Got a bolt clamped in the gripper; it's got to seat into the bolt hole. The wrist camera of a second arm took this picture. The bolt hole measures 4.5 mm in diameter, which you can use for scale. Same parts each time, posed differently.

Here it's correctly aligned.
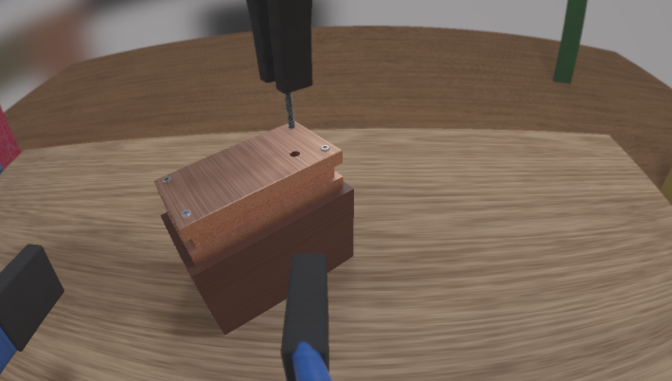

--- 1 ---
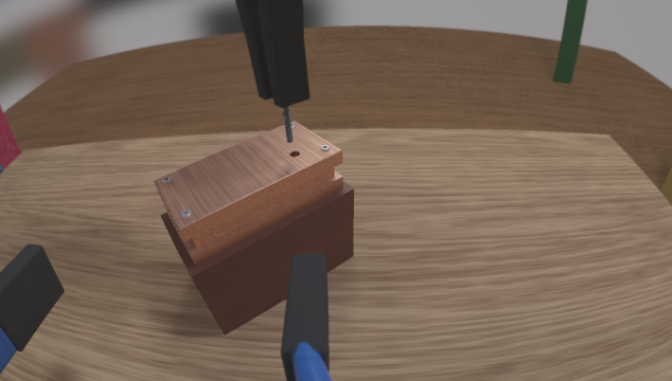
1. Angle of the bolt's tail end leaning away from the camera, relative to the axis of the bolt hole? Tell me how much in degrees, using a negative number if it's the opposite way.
-1

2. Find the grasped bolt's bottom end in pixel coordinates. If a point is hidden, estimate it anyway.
x=290, y=141

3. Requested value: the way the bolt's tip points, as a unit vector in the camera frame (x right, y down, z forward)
[0.06, 0.78, 0.62]

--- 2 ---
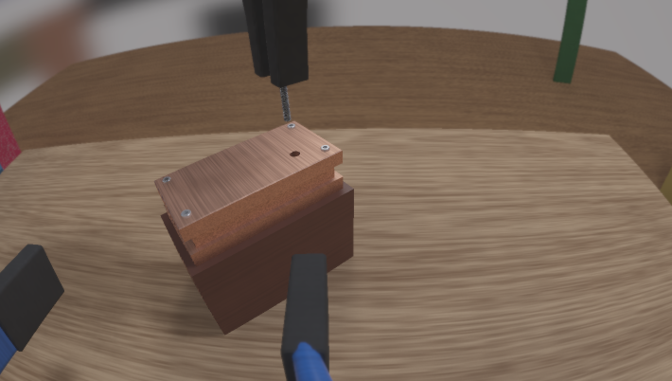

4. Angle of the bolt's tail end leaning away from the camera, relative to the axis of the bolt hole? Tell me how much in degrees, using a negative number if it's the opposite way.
-8

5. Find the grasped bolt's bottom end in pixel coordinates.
x=287, y=119

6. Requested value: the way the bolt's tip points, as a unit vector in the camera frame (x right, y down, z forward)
[0.04, 0.70, 0.71]

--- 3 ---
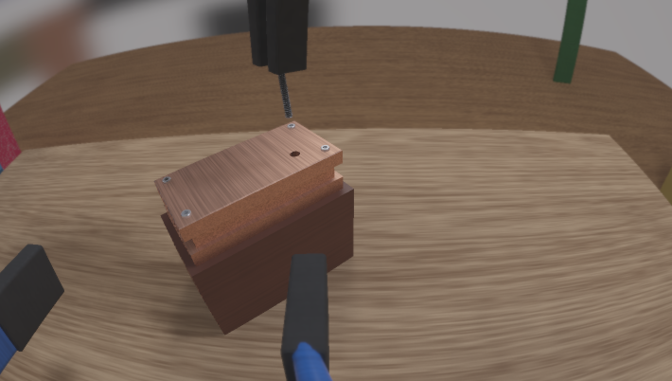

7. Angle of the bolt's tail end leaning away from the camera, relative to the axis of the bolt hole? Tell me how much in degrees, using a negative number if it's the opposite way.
+8

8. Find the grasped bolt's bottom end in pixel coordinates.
x=289, y=117

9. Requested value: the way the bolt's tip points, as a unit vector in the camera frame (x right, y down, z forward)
[0.13, 0.85, 0.50]

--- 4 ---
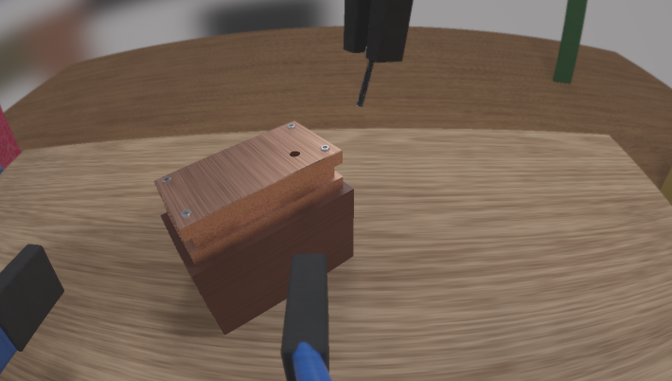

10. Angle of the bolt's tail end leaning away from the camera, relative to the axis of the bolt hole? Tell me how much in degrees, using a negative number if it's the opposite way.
+13

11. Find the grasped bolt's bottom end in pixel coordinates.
x=359, y=106

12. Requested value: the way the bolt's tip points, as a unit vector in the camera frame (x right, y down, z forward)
[-0.23, 0.88, 0.41]

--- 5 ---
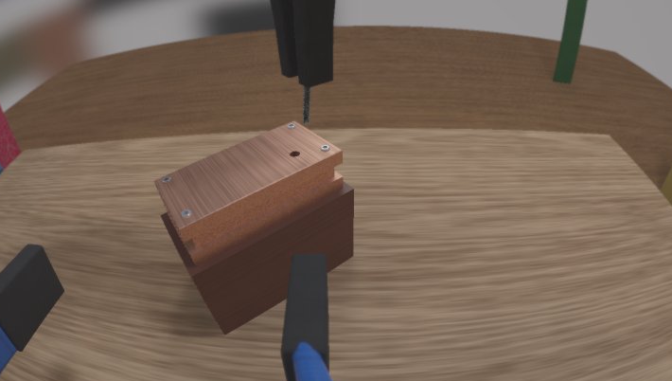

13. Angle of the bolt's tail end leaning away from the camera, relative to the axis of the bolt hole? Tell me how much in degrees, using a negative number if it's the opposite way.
+4

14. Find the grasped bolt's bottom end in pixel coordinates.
x=305, y=122

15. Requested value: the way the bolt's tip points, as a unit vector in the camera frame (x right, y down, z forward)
[-0.06, 0.83, 0.55]

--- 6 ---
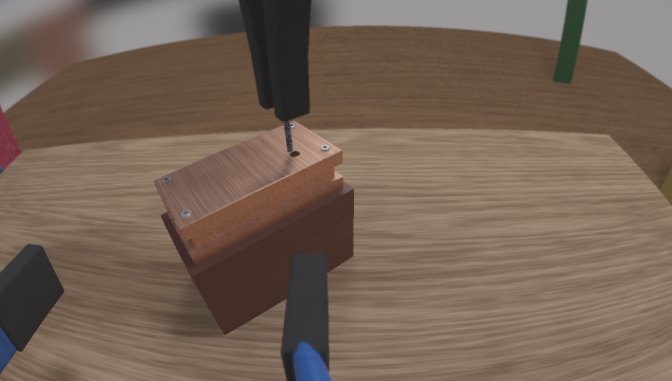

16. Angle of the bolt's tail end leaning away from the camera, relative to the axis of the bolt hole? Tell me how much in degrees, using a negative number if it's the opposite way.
0

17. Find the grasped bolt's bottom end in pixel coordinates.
x=290, y=150

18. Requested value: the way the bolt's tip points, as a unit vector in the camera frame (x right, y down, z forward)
[0.05, 0.79, 0.61]

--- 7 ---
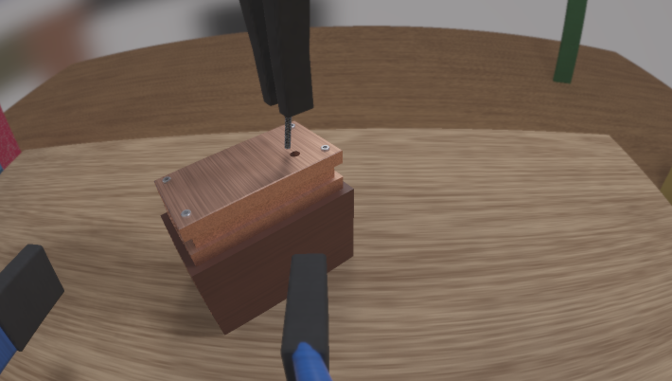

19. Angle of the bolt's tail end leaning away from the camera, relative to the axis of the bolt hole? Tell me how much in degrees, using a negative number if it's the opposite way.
+2

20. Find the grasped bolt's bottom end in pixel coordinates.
x=287, y=147

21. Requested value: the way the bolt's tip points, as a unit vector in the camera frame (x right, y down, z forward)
[-0.08, 0.82, 0.57]
